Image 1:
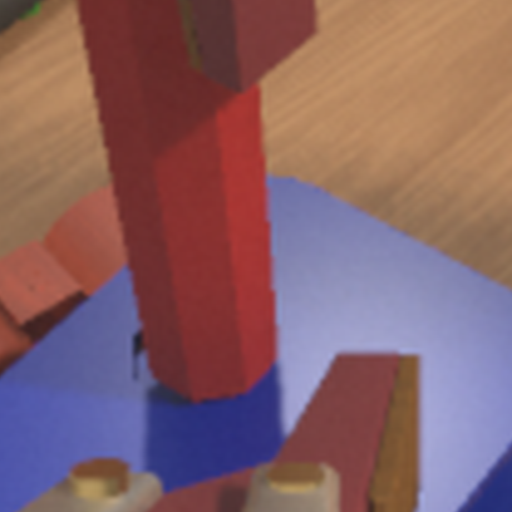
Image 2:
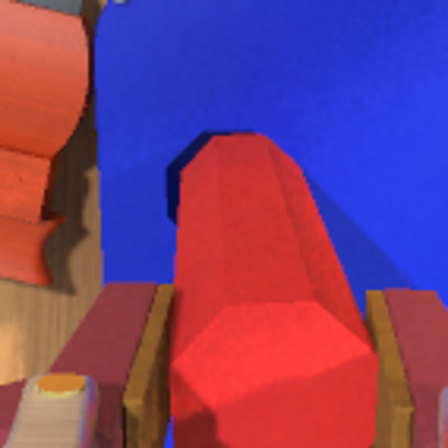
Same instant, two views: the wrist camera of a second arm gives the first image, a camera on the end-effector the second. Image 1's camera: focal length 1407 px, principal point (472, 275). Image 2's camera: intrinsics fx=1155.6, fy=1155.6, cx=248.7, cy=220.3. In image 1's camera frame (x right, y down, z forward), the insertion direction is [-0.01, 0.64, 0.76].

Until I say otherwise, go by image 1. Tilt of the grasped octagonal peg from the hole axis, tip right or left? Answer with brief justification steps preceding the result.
Tip at (212, 345)
50 mm back along its center line: (187, 157)
If it were straight, that would be at (171, 151)
The difference has a component of 13.4 px right
At about 6.52 px/mm, that's 13.4 / 6.52 = 2.1 mm
Its rear end leans asin(2.1 / 50) = 2° that way, so its tip points left
Final answer: Left
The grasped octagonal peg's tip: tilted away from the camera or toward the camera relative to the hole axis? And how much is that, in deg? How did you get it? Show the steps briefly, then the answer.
If it were straight, the grasped octagonal peg would be seen about 38° from end-on
It's seen about 36° from end-on
Its rear end leans 38 - 36 = 2° toward the camera, so its tip points away from the camera
Final answer: 2° away
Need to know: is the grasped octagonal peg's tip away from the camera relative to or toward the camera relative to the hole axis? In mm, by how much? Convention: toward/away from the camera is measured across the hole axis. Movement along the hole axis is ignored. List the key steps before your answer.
Image 1: tip at (212, 345), hole at (200, 348)
Image 2: tip at (241, 192), hole at (227, 192)
Let g be the gap along the axis, d the offset away from image 1's camera, and s the offset to the right in image 1
s ≈ 2.2 mm
In image 1 it looks 0.2 mm out along the axis: 0.62 g + 0.79 d - 0.01 s = 0.2
In image 2 it looks 2.7 mm across the axis (right is positive): -0.85 d + 0.52 s = 2.7
Solving: g = 2.7 mm, d = -1.8 mm
Final answer: 1.8 mm toward
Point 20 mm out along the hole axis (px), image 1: (185, 279)
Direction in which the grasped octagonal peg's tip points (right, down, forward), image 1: [-0.07, 0.62, 0.78]
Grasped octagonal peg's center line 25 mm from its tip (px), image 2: (246, 224)
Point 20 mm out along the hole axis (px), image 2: (224, 217)
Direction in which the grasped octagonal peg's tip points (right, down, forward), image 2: [-0.04, -0.25, 0.97]
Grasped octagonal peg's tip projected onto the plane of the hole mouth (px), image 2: (241, 189)
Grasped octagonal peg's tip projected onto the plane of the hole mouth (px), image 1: (214, 353)
